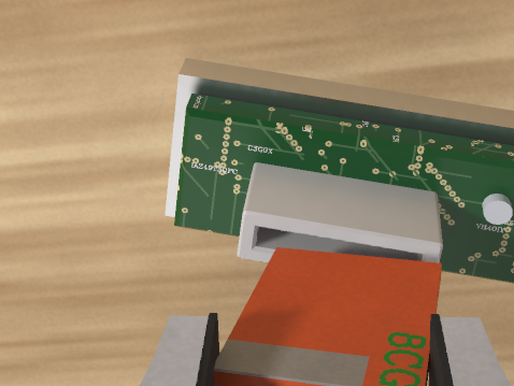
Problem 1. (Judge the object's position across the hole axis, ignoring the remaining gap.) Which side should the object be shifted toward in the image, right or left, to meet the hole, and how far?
Left, 2.9 mm
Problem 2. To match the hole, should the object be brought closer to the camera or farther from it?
Farther
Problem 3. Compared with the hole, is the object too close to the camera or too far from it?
Too close
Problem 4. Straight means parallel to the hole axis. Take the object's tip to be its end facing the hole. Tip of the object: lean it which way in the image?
Left
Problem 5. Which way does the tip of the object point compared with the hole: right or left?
Right
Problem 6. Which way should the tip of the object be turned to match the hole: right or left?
Left
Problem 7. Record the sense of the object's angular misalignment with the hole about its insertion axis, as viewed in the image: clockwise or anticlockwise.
anticlockwise
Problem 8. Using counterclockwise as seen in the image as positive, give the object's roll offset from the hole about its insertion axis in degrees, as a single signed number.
10
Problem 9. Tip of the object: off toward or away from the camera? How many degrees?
Away, 12°
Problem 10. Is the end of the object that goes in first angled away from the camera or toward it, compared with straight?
away
